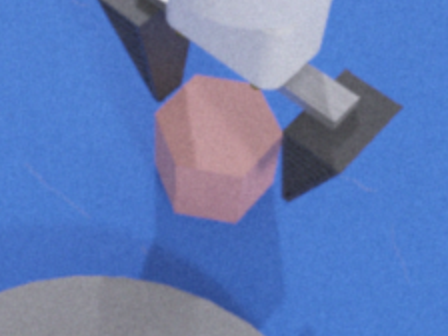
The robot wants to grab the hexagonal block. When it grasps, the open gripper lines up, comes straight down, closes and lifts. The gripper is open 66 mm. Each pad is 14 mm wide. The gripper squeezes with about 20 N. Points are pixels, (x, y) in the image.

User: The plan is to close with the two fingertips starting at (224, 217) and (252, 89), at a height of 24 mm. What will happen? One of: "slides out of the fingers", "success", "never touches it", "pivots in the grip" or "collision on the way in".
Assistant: success
